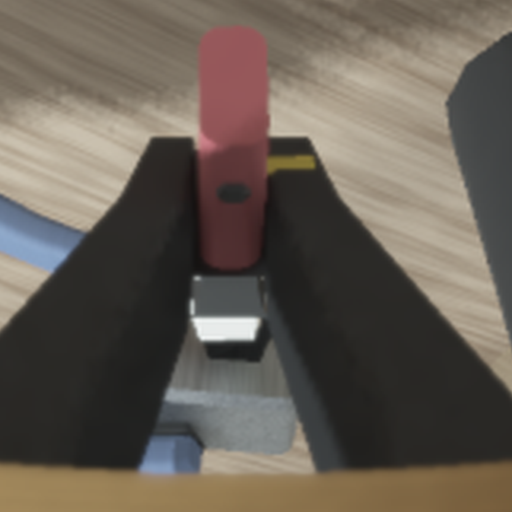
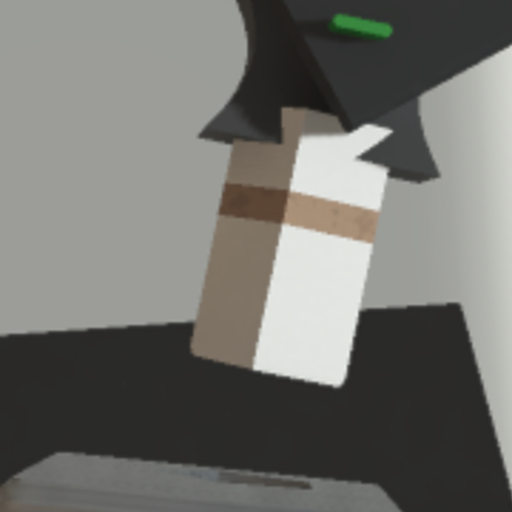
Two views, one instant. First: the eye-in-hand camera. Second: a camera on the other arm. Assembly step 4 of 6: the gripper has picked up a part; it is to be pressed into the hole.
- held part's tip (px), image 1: (227,308)
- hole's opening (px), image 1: (236,330)
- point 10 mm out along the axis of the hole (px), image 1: (239,299)
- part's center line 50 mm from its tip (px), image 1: (232,139)
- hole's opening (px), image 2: (243,478)
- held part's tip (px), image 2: (270,371)
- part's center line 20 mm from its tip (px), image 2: (318,137)
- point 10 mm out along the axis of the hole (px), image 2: (254,360)
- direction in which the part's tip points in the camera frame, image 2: [-0.20, 0.98, -0.02]
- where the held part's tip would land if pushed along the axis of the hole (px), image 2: (260,482)
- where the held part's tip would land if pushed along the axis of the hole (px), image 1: (224,337)
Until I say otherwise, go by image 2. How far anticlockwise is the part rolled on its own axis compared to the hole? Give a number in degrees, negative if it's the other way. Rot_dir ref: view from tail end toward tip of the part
6
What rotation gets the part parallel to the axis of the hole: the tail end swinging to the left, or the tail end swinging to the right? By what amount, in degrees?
left, 6°
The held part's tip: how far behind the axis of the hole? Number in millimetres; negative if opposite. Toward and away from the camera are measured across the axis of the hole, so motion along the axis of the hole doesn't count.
-2
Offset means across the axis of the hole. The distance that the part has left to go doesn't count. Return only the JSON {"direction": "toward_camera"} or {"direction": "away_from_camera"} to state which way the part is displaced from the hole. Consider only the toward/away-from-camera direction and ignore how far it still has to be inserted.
{"direction": "toward_camera"}
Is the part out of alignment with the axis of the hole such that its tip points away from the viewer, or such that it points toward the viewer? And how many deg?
away, 1°
